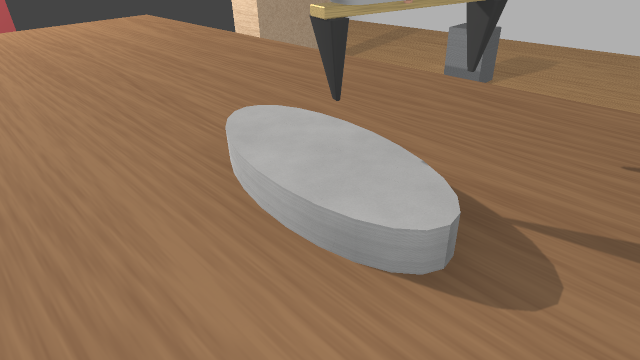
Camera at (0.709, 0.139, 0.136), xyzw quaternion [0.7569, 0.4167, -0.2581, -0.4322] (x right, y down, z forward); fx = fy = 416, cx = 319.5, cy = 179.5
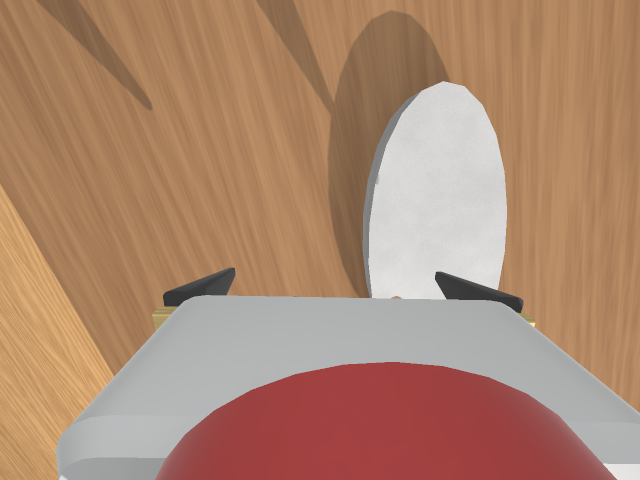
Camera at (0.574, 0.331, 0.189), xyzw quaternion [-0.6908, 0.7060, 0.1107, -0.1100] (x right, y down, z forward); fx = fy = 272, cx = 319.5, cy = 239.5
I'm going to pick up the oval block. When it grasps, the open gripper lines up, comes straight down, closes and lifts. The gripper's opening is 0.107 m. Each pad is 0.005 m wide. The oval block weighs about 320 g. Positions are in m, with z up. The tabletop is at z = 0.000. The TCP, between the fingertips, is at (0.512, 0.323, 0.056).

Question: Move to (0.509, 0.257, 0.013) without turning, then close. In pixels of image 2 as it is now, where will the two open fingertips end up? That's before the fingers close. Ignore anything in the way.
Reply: (351, 247) and (506, 250)

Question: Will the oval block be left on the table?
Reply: No.

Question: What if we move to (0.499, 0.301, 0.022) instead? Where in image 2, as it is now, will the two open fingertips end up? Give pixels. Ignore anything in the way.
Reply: (285, 267) and (445, 270)
